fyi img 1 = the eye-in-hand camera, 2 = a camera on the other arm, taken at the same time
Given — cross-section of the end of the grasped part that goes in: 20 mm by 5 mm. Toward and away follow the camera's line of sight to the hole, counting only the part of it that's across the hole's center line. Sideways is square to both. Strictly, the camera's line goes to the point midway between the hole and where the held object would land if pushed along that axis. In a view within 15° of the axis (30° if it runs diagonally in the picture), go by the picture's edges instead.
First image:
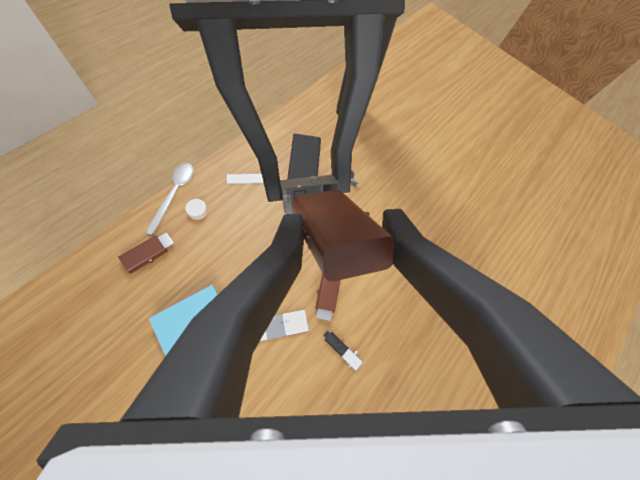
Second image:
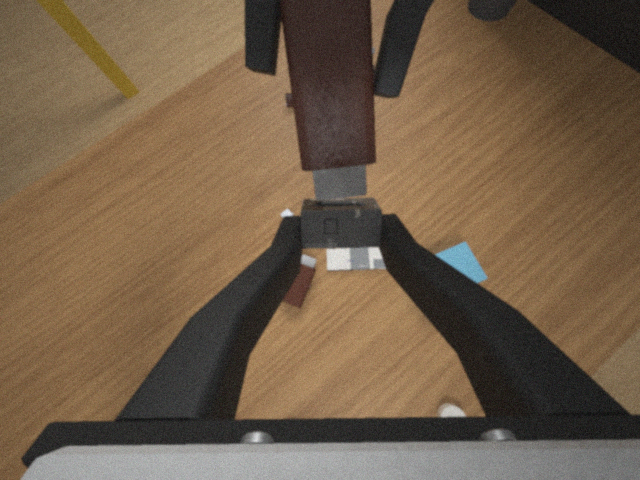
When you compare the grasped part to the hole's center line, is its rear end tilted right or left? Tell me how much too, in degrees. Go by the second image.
Left, 5°

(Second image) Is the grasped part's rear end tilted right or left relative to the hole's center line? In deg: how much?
Left, 5°

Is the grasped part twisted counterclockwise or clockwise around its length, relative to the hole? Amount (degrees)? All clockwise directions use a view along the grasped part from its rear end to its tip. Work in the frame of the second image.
0°

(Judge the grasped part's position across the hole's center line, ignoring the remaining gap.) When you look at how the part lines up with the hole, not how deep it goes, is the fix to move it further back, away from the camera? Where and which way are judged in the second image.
Yes

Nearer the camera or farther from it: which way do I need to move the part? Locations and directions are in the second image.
Farther from it.

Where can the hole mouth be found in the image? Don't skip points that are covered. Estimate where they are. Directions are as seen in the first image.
(312,200)

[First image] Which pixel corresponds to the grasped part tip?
(312,197)

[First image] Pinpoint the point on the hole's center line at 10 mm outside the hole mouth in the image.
(315,206)

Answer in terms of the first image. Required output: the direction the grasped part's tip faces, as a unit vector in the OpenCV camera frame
[-0.28, -0.45, 0.85]

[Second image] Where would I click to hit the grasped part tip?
(340,196)

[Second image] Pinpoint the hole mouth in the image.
(339,203)

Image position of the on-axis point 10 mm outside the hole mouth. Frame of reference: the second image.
(339,179)

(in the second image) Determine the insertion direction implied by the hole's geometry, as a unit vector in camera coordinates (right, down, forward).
[0.02, 0.91, 0.41]

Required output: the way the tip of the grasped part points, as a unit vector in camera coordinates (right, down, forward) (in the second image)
[0.11, 0.91, 0.40]

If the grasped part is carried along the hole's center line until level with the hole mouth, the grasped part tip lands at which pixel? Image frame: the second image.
(340,205)

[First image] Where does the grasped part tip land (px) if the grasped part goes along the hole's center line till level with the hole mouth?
(311,195)

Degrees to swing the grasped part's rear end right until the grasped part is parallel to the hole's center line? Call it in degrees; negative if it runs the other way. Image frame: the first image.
-5

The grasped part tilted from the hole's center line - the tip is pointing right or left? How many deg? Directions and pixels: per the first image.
Left, 5°
